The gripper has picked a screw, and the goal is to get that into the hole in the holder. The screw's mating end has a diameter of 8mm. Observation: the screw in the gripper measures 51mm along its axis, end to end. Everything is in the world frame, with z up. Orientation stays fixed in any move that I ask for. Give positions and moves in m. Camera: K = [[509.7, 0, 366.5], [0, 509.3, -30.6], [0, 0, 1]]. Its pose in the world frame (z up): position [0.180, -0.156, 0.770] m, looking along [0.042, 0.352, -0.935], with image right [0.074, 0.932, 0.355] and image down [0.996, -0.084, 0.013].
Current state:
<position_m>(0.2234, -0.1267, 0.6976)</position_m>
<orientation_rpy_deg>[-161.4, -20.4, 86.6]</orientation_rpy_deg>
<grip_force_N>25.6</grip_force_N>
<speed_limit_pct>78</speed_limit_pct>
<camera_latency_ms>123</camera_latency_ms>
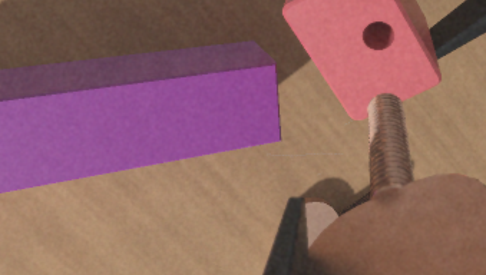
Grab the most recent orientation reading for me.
[-161.4, -20.4, 86.6]
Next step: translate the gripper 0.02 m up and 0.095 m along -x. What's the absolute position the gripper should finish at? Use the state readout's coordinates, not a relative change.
(0.1284, -0.1267, 0.7176)
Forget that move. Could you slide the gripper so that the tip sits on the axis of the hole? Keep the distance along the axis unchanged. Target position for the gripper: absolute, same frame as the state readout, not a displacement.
(0.2210, -0.1275, 0.6981)
